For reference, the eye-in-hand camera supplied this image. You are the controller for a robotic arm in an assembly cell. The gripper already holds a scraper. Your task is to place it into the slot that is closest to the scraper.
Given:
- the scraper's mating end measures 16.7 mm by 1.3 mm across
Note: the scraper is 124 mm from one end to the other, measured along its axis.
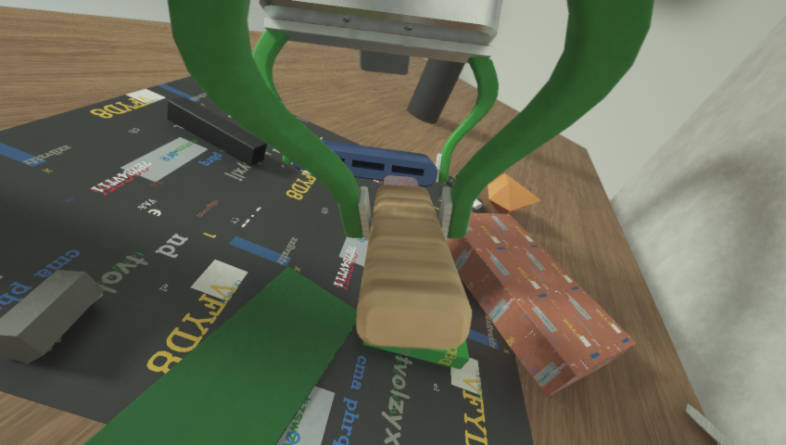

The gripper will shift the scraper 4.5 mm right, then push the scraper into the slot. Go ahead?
No. Tilt the scraper's rear end 4 deg toward the top of the picture, pivoting on its tip. Turn it 3 deg clockwise, as seen from its rear end. Then make that move, and slide it straight in.

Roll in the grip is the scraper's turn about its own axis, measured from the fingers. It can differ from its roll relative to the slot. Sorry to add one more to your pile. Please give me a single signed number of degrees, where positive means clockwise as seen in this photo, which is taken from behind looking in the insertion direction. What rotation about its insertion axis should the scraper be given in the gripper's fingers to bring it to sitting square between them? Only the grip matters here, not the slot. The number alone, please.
-5
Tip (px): (400, 176)
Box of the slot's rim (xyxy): [391, 165, 424, 176]
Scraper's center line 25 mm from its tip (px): (401, 189)
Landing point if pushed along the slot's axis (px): (400, 169)
